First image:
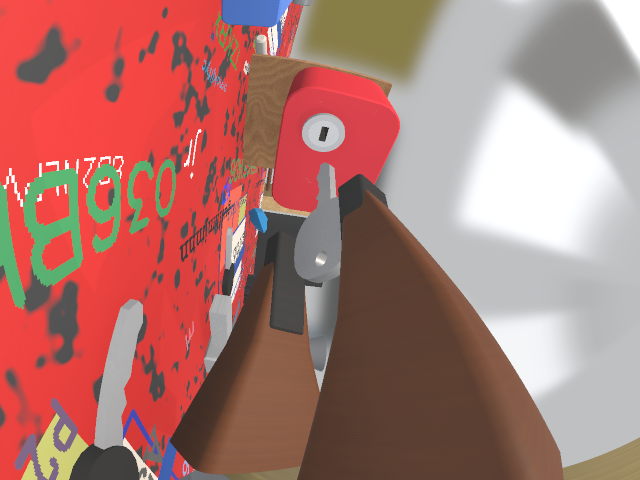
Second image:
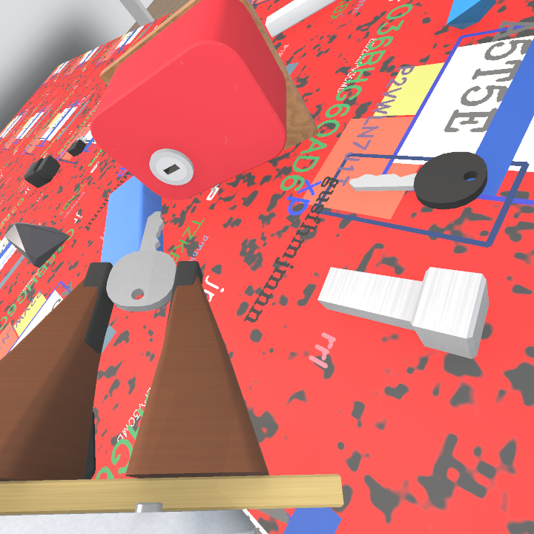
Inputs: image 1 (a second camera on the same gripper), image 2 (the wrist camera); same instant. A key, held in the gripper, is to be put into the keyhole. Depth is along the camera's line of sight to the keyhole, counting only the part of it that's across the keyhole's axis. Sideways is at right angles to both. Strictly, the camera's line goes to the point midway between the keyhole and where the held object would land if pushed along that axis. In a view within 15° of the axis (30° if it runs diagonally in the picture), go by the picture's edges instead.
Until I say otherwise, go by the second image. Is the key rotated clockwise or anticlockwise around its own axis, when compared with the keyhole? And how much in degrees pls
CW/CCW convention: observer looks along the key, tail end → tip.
clockwise, 30.6°
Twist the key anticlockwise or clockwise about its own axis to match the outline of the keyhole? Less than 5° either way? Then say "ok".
anticlockwise
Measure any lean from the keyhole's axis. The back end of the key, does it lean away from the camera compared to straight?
No
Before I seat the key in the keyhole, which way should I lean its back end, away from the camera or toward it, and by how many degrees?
Away from the camera, by 3.0 degrees.
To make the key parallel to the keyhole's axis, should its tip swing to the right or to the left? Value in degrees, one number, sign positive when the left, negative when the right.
-1.0
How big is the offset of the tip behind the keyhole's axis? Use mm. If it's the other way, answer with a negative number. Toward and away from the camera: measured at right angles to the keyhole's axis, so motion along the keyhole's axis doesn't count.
0.6
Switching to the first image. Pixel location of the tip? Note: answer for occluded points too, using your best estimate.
(324,165)
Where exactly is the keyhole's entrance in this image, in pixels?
(323,134)
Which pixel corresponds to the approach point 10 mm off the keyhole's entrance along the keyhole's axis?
(323,146)
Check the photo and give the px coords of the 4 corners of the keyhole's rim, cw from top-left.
(322,126), (329,127), (325,141), (318,140)
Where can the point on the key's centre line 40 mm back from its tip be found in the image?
(326,276)
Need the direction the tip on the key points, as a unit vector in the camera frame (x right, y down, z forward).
[0.00, -0.82, 0.57]
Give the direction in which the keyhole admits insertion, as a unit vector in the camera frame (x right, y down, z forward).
[0.00, -0.79, 0.61]
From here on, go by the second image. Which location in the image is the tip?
(158,213)
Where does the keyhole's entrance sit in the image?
(171,169)
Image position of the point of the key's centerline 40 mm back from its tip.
(136,308)
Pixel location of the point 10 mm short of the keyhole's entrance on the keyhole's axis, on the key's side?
(167,186)
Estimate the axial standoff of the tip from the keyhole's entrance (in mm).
23.7 mm
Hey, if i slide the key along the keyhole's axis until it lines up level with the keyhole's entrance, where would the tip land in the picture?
(170,170)
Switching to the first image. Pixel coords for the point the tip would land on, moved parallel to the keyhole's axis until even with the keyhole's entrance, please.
(323,132)
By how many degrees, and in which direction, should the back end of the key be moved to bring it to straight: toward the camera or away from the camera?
3.1°, toward the camera
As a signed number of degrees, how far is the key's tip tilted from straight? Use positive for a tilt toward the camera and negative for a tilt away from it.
+3.1°
